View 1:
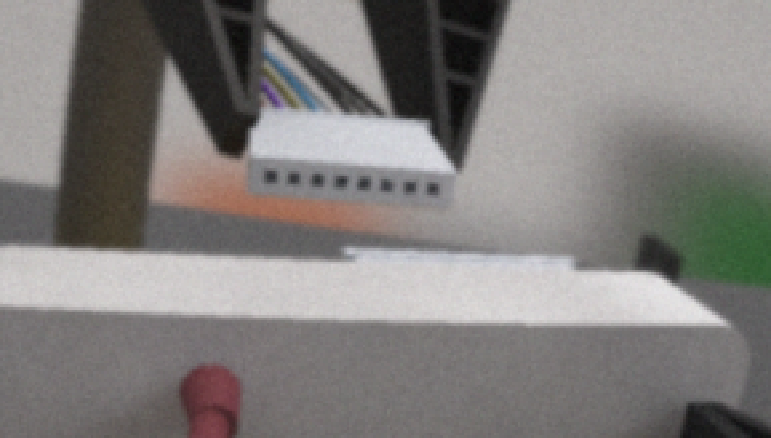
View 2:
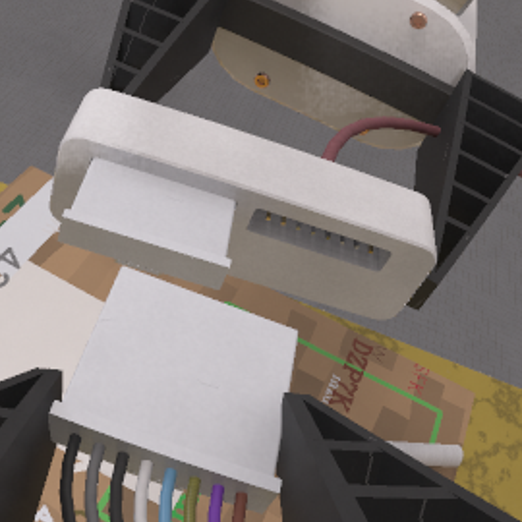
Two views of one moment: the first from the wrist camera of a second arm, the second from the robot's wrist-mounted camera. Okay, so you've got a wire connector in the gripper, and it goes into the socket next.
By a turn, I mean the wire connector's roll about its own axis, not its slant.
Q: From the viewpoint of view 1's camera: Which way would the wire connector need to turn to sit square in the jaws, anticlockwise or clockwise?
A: clockwise

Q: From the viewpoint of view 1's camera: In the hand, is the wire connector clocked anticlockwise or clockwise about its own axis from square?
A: anticlockwise

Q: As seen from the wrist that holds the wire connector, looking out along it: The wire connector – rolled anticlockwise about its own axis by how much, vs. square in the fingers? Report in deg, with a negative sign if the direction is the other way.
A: -11
